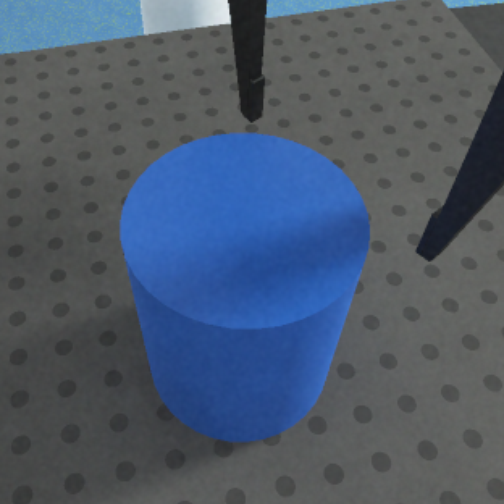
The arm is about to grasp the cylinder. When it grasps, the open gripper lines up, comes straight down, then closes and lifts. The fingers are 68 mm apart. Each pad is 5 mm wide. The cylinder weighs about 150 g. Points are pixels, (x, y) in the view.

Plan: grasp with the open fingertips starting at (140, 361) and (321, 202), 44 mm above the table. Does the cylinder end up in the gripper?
Yes
